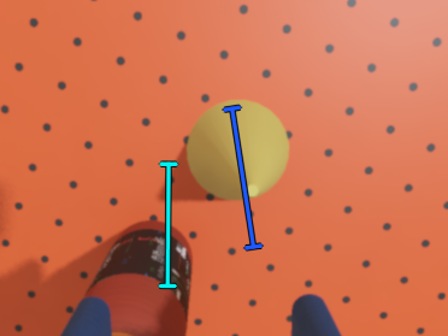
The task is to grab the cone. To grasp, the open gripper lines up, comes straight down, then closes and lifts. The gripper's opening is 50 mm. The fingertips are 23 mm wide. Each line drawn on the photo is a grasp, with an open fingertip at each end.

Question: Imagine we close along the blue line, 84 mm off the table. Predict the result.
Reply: It's held firmly, and lifts cleanly.
